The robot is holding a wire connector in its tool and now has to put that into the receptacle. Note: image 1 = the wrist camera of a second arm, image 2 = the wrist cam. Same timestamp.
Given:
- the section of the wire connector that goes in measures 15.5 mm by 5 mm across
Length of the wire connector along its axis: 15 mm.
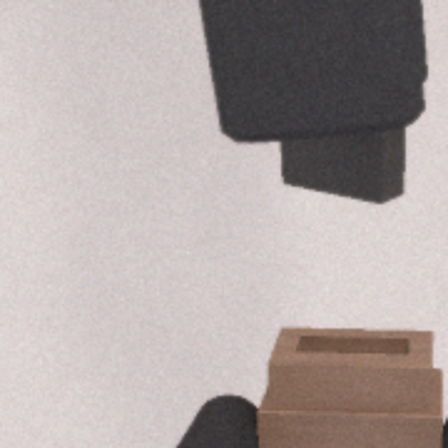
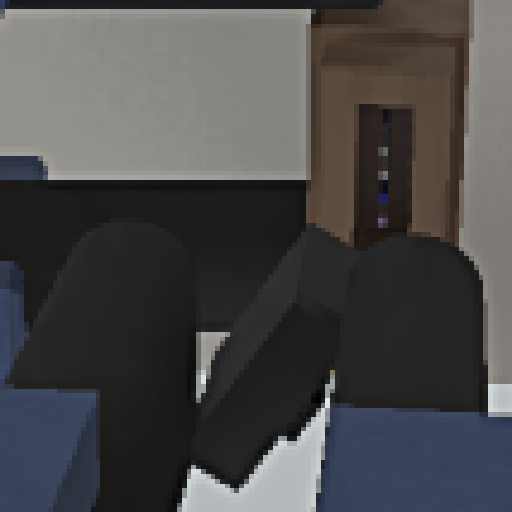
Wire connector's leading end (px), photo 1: (342, 190)
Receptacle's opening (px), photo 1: (353, 345)
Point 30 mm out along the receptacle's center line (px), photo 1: (350, 134)
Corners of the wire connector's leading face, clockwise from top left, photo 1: (282, 185), (306, 175), (404, 195), (381, 205)
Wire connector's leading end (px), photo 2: (287, 302)
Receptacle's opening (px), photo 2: (382, 182)
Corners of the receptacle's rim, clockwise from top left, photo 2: (355, 104), (414, 106), (409, 257), (352, 254)
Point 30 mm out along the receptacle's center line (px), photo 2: (368, 346)
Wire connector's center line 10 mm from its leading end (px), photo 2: (272, 366)
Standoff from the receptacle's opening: 24.5 mm
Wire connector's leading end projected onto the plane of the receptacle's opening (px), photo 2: (309, 174)
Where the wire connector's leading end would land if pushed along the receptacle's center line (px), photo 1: (345, 366)

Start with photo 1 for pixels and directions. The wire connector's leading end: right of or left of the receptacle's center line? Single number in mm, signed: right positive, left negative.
-1.2

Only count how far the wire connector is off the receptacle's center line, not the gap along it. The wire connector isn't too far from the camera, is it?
No, it isn't.

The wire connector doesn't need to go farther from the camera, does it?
Yes, it does.

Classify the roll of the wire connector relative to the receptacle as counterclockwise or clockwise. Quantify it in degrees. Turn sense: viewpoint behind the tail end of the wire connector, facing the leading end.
Clockwise, 31°

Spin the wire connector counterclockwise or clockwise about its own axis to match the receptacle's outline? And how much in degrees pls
Counterclockwise, 31°

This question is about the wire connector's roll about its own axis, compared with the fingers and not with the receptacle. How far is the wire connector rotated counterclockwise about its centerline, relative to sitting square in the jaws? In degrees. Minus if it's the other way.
-31
